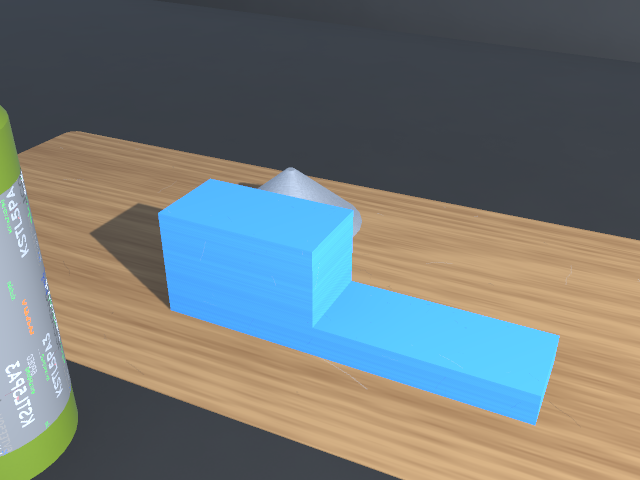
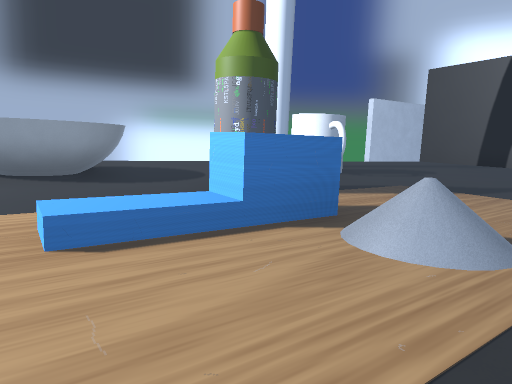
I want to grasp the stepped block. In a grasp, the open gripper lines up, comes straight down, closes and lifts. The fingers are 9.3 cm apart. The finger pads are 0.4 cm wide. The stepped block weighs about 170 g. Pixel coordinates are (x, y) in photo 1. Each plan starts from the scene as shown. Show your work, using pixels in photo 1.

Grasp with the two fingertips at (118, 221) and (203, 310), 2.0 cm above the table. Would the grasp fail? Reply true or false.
Way in: clear.
The fingers overlap it by 2.9 cm from their tips.
They only catch its edge, so the first finger pushes it aside.
Answer: true

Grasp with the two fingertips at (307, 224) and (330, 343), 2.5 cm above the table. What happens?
Way in: clear.
The fingers overlap it by 2.5 cm from their tips.
They meet a corner or a slope.
That's too steep for friction to hold.
Answer: It slips out as the fingers close.

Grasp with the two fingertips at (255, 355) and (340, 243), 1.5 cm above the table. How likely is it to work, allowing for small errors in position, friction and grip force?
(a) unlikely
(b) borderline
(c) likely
Way in: clear.
The fingers overlap it by 3.5 cm from their tips.
Width at the pads: 3.8 cm
Once gripped, the pads press on it head-on.
Weight: about 170 g
Center of mass: (301, 282), 0.1 cm horizontally from the middle of where it's gripped
The pads can hold that.
Answer: c

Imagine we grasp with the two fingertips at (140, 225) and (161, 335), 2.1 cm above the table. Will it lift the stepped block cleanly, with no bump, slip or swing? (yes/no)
Way in: clear.
Between the pads: nothing. They close 0.5 cm to the side of it.
Answer: no

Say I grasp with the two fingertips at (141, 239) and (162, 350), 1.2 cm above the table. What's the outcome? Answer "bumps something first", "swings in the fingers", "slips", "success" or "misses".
Way in: clear.
Between the pads: nothing. They close 0.5 cm to the side of it.
Answer: misses

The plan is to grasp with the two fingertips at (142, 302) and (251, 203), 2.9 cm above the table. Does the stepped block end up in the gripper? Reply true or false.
Way in: clear.
The fingers overlap it by 2.1 cm from their tips.
Width at the pads: 3.8 cm
Once gripped, the pads press on it head-on.
Weight: about 170 g
Center of mass: (301, 282), 4.7 cm horizontally from the middle of where it's gripped
The pads can hold that.
Answer: true
